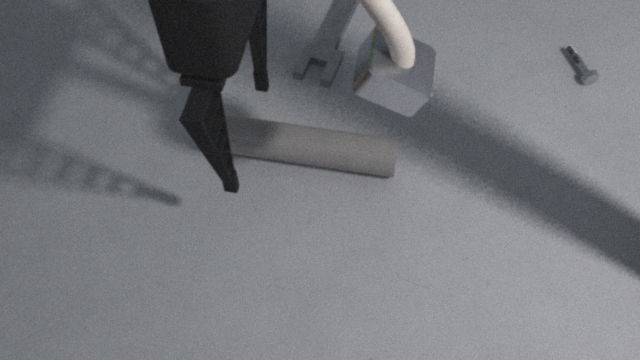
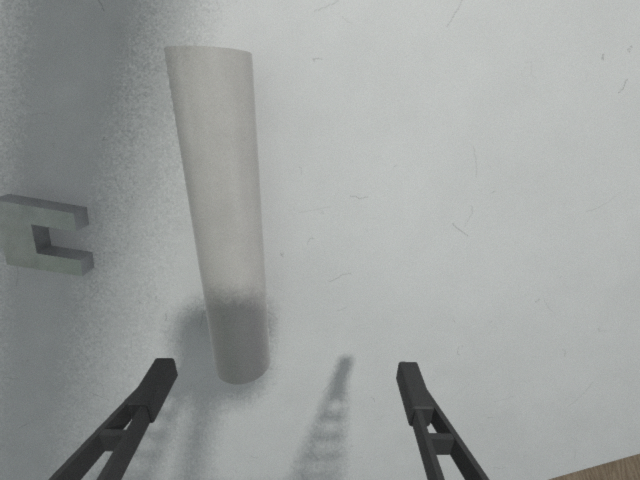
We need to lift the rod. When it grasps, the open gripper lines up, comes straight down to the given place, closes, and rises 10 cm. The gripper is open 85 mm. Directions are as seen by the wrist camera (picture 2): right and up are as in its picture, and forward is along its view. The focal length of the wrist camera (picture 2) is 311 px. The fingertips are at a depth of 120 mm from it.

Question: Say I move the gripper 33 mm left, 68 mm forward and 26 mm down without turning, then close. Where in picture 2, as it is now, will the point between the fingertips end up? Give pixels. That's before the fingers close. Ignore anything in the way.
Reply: (243, 364)

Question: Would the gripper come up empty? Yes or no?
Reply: Yes

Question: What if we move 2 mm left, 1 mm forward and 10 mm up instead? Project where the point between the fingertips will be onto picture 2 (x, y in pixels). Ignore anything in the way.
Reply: (281, 340)

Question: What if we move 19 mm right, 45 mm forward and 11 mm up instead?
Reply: (331, 312)

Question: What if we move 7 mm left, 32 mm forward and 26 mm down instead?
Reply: (280, 394)
